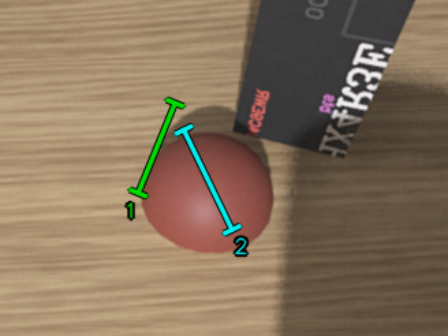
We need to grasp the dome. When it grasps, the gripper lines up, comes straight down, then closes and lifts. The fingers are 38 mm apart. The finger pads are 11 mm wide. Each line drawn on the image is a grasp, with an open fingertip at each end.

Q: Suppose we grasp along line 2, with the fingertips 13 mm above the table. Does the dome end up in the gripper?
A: No.
